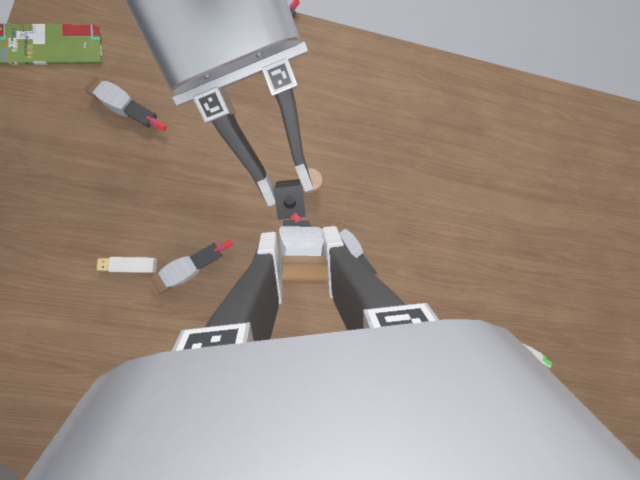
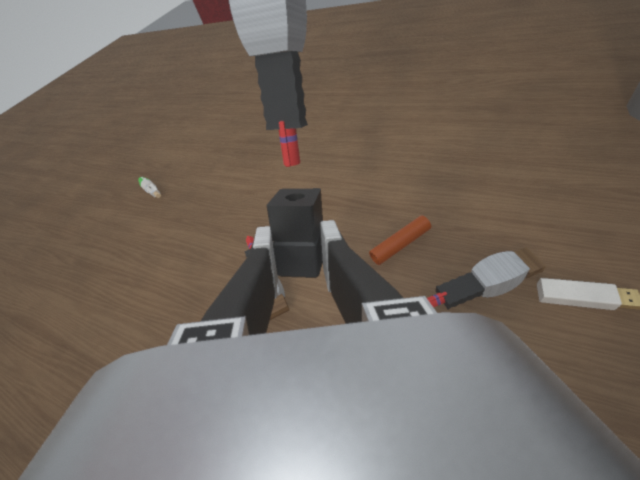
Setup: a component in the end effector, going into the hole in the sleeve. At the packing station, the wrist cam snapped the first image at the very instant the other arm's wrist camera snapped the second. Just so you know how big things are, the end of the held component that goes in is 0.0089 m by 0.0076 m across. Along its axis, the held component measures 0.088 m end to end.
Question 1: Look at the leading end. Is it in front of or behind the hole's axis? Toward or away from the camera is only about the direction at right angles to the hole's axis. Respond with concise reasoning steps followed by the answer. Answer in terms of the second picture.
Leading end at (292, 164), hole at (295, 196)
Gap along the axis ≈ 12.0 mm
Pushed straight in, it lands at (295, 189)
Its miss has a component of 7.1 px away from the viewer
Scale that way ≈ 0.71 px/mm
Offset = 7.1 / 0.71 = 10.0 mm
Answer: behind
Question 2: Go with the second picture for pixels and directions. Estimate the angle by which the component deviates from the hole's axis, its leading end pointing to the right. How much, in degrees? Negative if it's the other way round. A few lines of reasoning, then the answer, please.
Leading end at (292, 164)
50 mm back along its center line: (273, 32)
If it were straight, that would be at (277, 31)
The difference has a component of 4.1 px to the left
At about 2.65 px/mm, that's 4.1 / 2.65 = 1.5 mm
Its back end leans asin(1.5 / 50) = 2° that way, so its leading end points to the right
Answer: 2
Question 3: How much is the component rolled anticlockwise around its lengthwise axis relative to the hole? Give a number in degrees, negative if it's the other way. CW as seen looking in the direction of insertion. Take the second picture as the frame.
-9
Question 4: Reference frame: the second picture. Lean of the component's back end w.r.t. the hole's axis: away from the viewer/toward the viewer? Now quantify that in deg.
away, 1 degree
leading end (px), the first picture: (295, 220)
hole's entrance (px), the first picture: (289, 202)
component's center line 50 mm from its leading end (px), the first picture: (299, 244)
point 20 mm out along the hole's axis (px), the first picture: (289, 209)
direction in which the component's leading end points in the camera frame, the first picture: [-0.12, -0.31, 0.94]
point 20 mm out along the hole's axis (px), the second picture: (289, 150)
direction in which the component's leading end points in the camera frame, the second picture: [0.10, 0.89, 0.45]
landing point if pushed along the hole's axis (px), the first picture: (294, 216)
